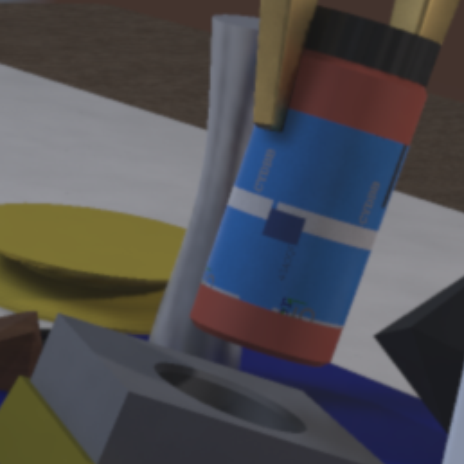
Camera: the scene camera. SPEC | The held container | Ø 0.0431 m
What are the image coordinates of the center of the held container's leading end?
(257, 345)
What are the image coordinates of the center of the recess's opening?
(230, 397)
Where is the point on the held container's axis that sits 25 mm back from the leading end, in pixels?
(286, 262)
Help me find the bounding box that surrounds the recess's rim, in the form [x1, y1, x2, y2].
[160, 365, 300, 430]
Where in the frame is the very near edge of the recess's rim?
(223, 410)
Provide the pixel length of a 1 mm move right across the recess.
3.4
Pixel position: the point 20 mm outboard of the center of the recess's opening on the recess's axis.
(257, 335)
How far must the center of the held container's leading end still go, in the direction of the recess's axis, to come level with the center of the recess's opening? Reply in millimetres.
17.6 mm
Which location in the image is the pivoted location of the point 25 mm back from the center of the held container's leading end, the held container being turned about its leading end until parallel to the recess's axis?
(293, 265)
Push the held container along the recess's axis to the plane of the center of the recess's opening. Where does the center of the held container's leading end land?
(233, 399)
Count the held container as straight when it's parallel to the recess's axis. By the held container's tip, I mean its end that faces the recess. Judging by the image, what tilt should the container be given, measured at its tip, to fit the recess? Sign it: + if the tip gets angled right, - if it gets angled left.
-5°
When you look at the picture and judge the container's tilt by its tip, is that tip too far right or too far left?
The tip is too far right.
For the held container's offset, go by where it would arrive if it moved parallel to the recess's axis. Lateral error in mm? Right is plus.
1.2 mm
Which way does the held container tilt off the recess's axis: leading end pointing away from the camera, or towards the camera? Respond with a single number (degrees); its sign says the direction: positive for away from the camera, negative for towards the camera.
-4
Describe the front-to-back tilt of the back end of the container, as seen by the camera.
Leaning away from the camera
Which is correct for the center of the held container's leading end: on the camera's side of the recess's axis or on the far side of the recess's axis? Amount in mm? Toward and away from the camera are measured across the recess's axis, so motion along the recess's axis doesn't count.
Hard to tell from this view: probably between 6.0 mm to the camera's side and 6.0 mm to the far side. I'd look again from closer, or from another side.
